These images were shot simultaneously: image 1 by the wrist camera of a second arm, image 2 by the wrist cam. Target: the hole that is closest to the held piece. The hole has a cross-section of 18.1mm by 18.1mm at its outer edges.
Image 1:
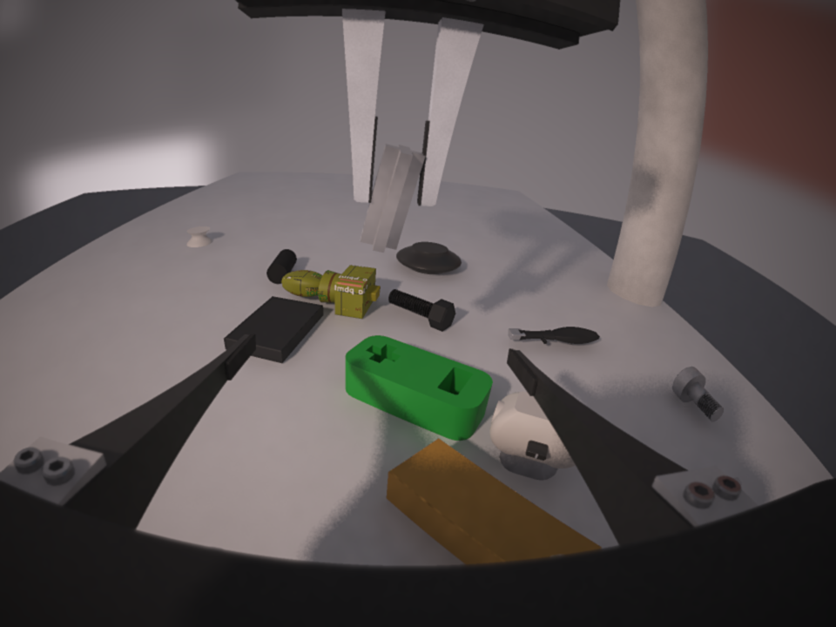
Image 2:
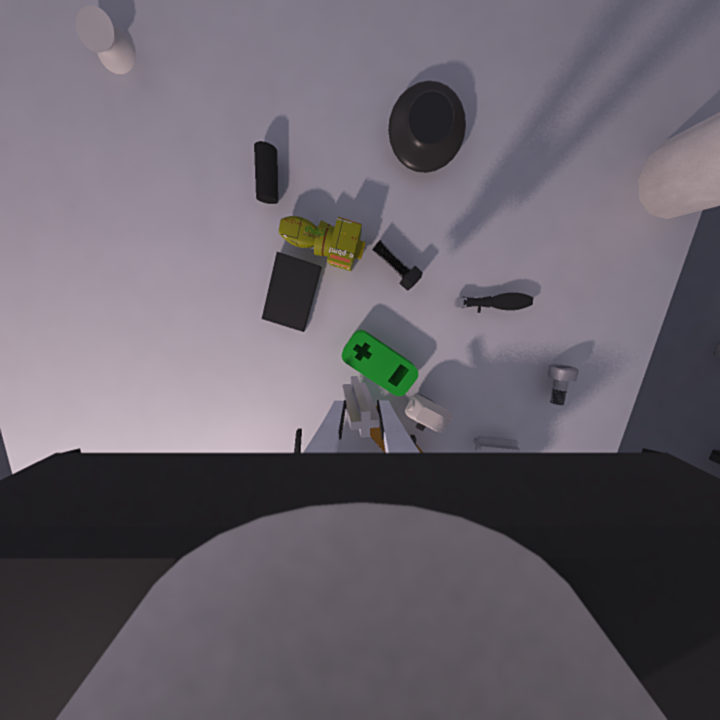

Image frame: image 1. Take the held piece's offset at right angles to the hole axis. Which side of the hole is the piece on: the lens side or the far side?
the lens side

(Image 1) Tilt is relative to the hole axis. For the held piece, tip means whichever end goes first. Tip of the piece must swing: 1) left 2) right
2

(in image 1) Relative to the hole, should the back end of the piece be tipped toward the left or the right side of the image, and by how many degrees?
Toward the left side, 11 degrees

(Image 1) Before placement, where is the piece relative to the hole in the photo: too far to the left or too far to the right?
It's too far to the left.

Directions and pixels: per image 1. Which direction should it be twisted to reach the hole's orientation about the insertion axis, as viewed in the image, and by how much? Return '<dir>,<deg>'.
clockwise,34

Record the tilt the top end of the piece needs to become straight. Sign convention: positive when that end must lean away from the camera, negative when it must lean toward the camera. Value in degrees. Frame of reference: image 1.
7°

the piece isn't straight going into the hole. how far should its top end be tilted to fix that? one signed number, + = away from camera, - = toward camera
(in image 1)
+7°
